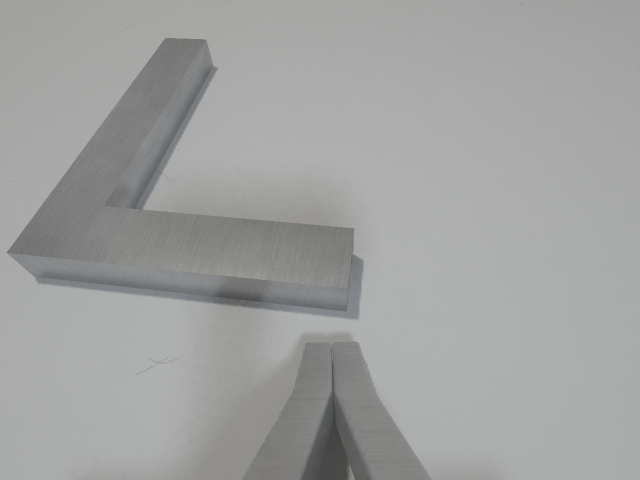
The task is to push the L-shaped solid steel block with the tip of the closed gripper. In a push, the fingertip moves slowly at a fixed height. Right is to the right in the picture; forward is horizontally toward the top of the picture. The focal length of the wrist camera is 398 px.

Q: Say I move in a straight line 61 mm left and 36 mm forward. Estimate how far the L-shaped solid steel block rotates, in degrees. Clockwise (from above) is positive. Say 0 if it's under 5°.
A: 0

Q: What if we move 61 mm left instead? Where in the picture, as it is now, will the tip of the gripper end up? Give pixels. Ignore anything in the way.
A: (143, 360)

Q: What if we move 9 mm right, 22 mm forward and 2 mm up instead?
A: (357, 293)
